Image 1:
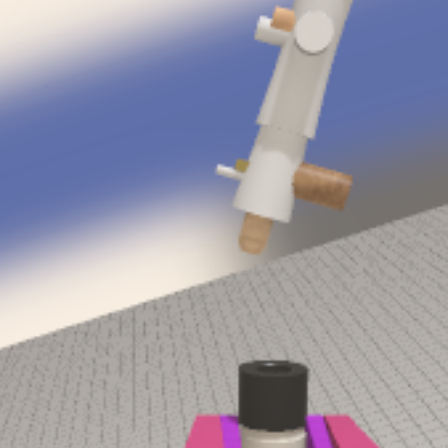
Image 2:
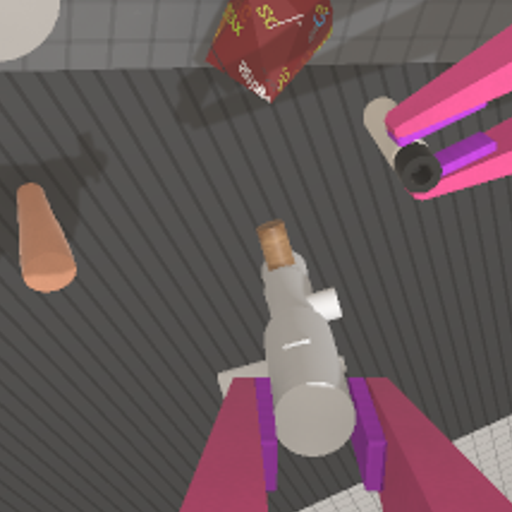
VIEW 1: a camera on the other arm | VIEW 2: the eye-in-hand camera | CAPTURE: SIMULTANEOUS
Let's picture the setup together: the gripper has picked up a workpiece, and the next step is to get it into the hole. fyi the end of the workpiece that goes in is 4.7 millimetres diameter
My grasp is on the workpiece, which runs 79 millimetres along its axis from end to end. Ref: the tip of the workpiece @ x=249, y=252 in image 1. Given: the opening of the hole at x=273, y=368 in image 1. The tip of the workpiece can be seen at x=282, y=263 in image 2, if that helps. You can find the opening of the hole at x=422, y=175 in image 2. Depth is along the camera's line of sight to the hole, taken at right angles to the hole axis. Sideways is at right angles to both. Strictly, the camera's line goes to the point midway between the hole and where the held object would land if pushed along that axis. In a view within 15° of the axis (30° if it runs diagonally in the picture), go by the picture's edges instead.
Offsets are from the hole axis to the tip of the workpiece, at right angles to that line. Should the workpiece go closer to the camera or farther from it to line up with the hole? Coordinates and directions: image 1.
Closer
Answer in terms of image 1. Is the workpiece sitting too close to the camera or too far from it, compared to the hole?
Too far
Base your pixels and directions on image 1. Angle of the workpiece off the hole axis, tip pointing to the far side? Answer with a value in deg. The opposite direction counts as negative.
-3
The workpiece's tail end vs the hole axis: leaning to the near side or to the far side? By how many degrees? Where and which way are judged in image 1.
far side, 3°
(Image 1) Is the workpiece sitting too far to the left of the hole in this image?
Yes
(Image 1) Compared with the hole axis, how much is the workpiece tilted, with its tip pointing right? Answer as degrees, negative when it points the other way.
-15
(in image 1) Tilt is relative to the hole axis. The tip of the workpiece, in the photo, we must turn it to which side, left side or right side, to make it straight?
right
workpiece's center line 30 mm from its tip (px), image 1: x=303, y=66
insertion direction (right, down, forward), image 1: [0.00, 0.96, 0.28]
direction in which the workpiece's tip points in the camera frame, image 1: [-0.27, 0.93, 0.25]
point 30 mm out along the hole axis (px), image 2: x=466, y=239
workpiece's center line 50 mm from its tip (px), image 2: x=299, y=346
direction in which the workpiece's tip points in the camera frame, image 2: [0.01, -0.39, 0.92]
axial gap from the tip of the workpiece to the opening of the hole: 10.6 mm
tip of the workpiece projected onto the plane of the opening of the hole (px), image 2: x=274, y=240
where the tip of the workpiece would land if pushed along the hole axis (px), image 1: x=248, y=316
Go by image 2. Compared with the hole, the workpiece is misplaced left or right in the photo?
Left
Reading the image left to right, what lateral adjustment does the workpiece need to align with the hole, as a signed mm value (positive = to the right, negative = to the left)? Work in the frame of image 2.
+35.8 mm
